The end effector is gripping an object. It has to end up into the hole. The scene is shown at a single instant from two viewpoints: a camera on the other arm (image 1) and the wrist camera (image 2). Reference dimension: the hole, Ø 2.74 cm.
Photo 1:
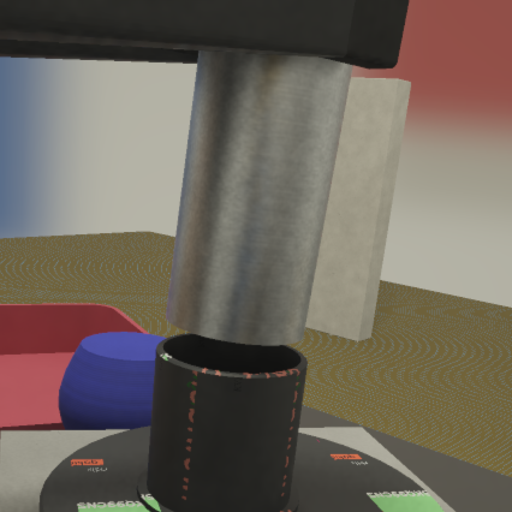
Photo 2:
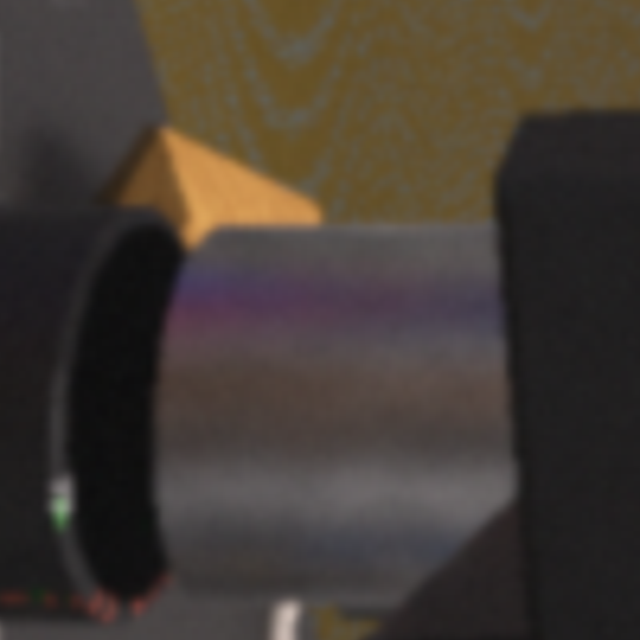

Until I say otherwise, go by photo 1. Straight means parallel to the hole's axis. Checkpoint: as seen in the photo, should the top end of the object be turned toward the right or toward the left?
left

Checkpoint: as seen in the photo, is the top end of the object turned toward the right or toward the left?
right

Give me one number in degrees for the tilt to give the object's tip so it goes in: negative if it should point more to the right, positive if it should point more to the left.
-2.9°
